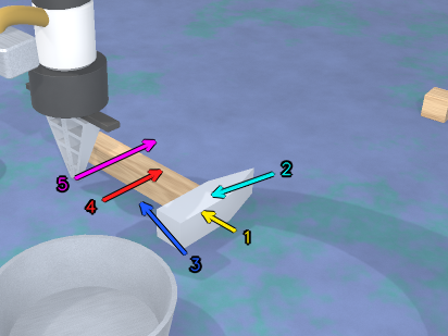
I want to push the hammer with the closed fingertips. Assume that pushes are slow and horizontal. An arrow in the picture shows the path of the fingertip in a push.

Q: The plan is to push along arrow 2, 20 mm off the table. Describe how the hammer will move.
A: It slides, and turns counterclockwise by about 25° (seen from above).
